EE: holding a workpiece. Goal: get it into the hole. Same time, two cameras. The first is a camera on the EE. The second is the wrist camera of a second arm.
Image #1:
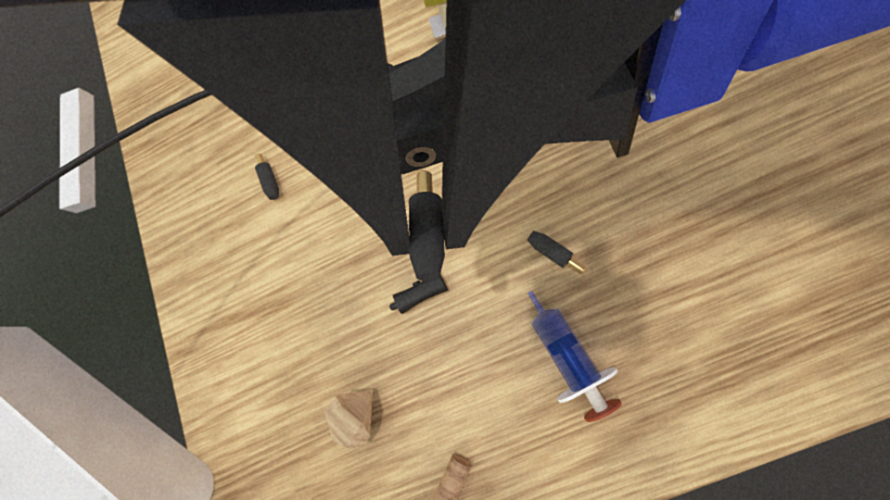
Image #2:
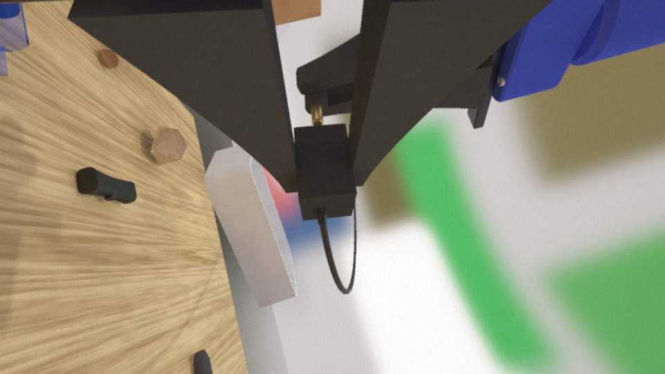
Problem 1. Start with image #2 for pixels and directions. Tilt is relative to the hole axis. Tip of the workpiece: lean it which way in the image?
Right
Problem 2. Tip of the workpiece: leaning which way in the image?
Left
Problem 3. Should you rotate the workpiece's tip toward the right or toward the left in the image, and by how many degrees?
Toward the right, 2°
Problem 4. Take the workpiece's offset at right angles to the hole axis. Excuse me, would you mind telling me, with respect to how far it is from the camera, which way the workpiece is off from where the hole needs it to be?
Too near the camera
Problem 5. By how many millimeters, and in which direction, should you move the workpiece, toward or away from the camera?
0.7 mm away from the camera
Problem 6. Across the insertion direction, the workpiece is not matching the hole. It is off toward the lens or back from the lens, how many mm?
Toward the lens, 0.7 mm.
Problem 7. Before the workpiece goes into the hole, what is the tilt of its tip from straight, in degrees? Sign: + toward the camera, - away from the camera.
+6°
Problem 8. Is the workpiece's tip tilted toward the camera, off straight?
Yes.
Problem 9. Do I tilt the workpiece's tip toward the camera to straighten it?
No.
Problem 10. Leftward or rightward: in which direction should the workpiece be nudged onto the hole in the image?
Leftward
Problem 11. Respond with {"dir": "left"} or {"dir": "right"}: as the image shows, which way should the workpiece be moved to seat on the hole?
{"dir": "left"}
